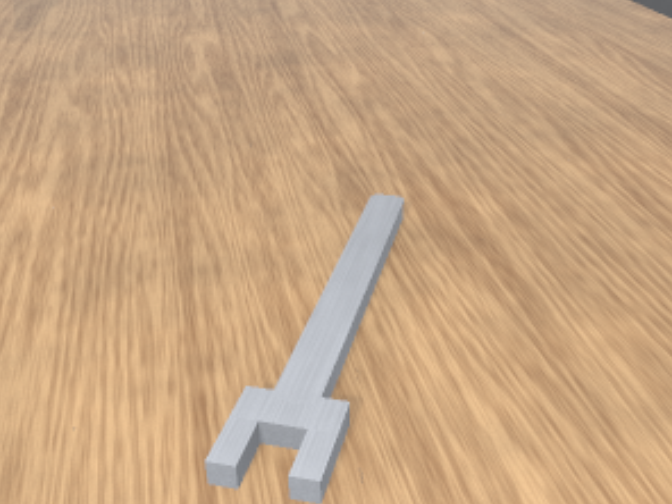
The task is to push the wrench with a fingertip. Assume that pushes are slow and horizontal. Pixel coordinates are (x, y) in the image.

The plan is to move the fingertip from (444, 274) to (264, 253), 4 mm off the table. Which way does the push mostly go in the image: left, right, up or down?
left

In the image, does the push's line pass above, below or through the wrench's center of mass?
Above it

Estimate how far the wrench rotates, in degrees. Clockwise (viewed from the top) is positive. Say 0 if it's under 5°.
-33
